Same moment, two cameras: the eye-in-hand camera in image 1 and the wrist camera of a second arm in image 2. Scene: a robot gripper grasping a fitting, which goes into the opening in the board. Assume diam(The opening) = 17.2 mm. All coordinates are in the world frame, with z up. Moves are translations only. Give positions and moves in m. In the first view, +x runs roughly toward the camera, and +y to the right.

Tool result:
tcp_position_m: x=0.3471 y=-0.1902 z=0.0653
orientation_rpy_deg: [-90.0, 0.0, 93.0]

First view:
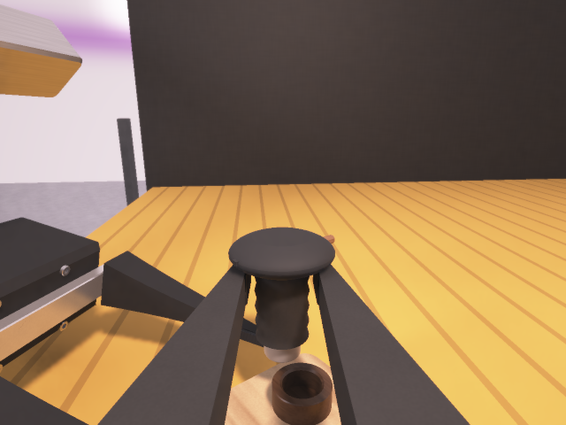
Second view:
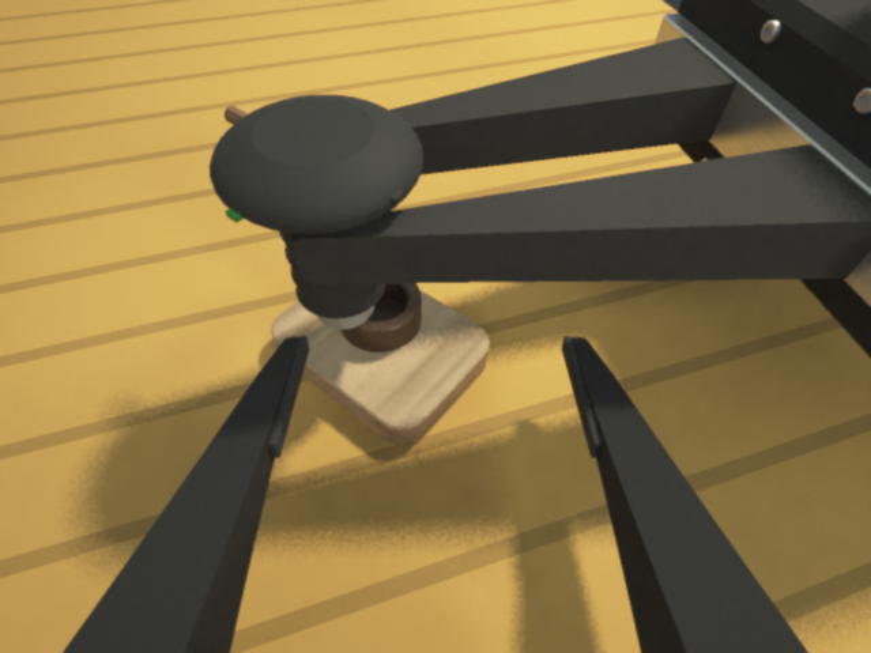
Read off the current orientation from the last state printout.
[-90.0, 0.0, 93.0]

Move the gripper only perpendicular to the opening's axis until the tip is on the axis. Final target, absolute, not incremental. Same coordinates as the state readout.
x=0.3572 y=-0.1813 z=0.0653

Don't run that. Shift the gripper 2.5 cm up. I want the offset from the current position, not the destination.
x=0.0000 y=0.0000 z=0.0250
